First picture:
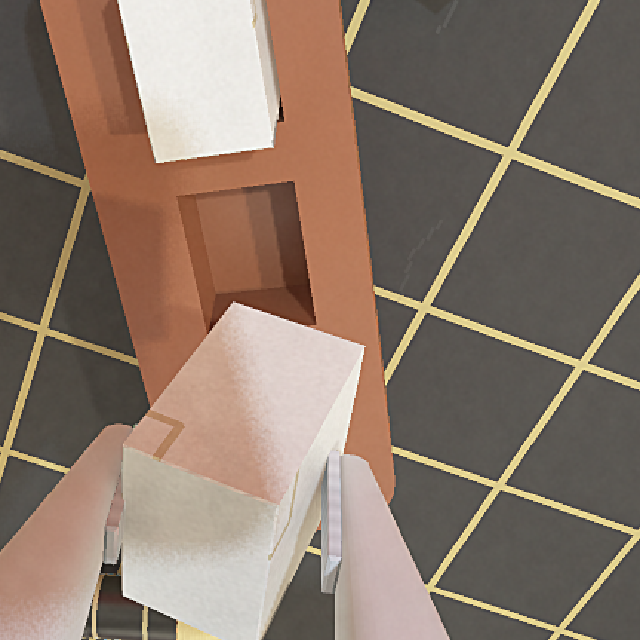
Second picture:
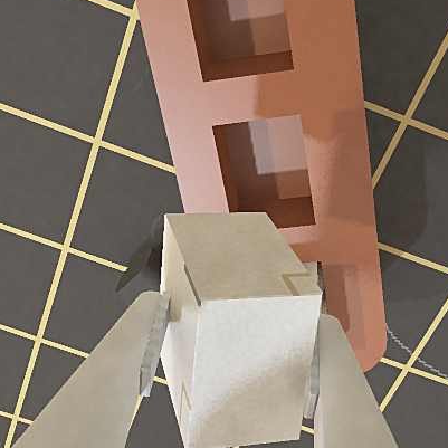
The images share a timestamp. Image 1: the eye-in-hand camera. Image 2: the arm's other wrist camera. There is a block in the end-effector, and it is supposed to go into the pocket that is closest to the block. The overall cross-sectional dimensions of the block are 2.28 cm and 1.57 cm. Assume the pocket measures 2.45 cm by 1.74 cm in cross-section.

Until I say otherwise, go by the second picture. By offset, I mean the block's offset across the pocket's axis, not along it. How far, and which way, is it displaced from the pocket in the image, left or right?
6.7 mm left

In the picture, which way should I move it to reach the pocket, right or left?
right

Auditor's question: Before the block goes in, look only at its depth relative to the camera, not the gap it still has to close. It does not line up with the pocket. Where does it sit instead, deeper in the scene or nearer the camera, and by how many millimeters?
Deeper in the scene, 2.1 mm

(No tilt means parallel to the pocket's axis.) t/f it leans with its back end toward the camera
true

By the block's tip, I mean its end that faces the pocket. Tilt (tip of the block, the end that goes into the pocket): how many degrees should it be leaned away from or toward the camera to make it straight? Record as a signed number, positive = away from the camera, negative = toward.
-7°

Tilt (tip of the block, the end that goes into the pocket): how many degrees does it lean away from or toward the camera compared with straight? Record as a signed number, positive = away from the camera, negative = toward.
7°

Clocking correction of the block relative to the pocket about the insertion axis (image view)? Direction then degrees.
CCW 16 deg

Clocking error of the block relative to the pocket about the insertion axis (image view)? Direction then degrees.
CW 16 deg

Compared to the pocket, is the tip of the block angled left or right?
Left.

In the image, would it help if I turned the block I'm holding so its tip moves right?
Yes

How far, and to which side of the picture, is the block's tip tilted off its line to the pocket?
19° to the left
